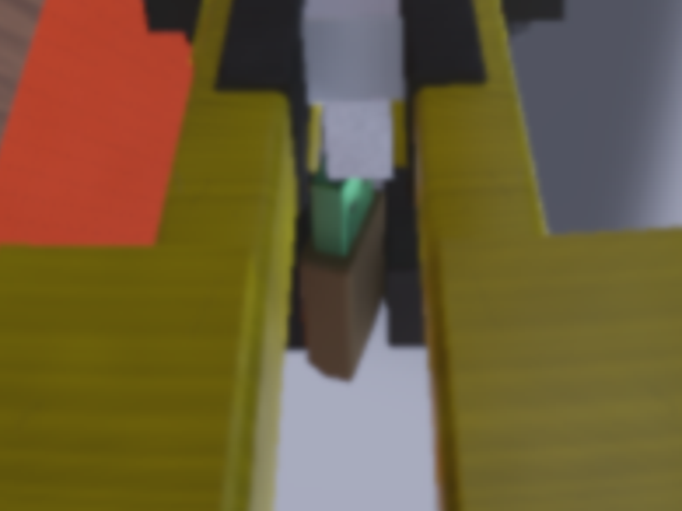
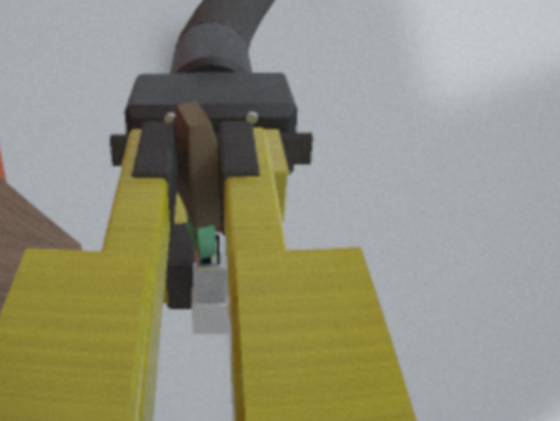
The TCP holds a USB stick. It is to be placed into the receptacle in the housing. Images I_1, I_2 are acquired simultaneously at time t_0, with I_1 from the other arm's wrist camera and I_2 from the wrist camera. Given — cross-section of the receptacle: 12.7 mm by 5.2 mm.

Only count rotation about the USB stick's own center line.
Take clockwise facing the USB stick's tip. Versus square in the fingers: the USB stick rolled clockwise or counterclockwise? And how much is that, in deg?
17 degrees clockwise
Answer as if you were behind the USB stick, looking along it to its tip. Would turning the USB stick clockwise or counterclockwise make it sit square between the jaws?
Clockwise
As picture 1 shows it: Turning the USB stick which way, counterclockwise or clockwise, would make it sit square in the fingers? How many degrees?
17 degrees counterclockwise
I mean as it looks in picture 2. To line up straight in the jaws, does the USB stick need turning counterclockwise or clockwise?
Clockwise
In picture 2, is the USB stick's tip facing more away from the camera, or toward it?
Away
